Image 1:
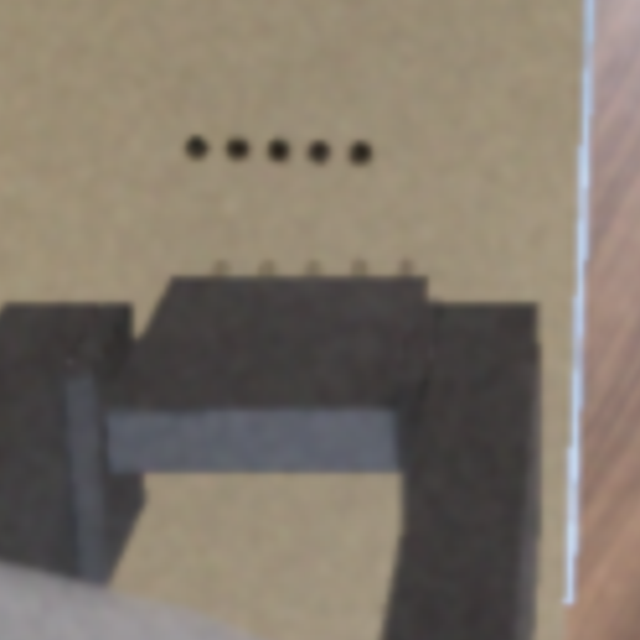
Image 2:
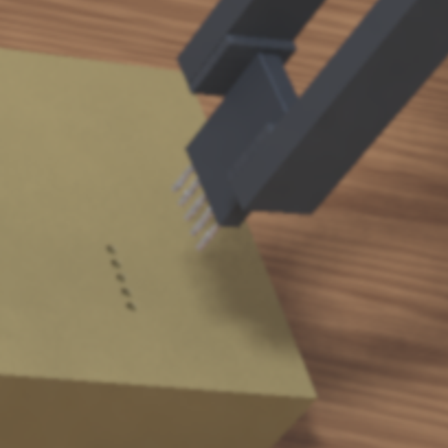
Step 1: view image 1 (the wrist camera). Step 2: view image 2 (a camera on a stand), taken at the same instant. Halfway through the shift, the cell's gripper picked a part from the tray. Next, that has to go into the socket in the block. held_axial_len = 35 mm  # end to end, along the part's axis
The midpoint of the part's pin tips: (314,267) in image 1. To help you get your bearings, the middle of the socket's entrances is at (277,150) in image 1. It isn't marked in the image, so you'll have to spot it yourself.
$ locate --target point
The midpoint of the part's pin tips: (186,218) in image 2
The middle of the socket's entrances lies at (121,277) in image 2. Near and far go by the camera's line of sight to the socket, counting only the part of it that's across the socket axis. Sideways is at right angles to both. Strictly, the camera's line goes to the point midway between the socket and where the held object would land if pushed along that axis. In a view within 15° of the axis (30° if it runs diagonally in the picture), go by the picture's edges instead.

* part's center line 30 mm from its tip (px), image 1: (262,412)
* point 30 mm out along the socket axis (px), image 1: (226,257)
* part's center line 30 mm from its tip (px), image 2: (272,111)
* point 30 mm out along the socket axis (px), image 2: (200,178)
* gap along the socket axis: 25 mm
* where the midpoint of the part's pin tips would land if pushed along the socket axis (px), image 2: (120,301)
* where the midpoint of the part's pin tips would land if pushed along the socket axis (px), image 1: (347,176)

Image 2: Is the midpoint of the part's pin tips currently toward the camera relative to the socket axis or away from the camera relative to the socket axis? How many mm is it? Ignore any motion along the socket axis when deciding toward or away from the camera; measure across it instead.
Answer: toward, 6 mm

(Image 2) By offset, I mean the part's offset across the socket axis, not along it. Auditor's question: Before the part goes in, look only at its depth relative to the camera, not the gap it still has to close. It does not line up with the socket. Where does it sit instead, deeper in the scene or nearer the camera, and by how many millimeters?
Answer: Nearer the camera, 6 mm

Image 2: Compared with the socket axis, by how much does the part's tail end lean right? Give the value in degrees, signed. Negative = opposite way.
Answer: 0

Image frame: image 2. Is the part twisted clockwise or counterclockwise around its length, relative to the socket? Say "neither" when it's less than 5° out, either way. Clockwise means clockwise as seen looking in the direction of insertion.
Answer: neither
